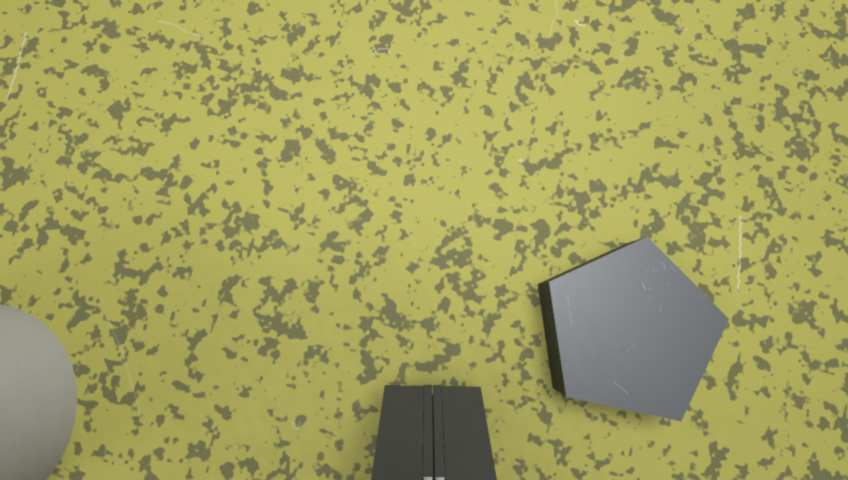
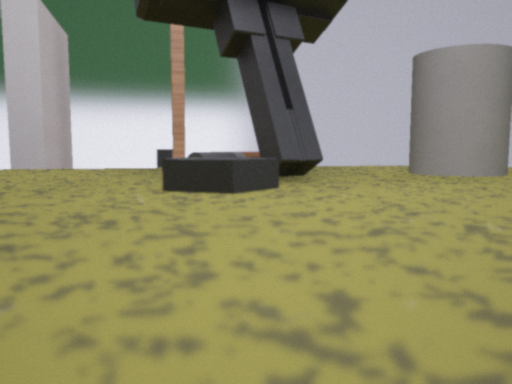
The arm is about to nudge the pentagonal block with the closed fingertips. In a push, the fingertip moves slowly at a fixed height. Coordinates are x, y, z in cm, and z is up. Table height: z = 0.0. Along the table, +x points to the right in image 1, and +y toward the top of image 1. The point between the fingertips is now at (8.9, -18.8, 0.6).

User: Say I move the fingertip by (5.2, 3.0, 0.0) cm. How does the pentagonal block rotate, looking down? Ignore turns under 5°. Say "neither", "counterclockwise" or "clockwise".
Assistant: clockwise

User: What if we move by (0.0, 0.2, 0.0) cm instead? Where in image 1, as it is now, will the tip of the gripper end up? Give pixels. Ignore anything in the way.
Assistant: (431, 408)
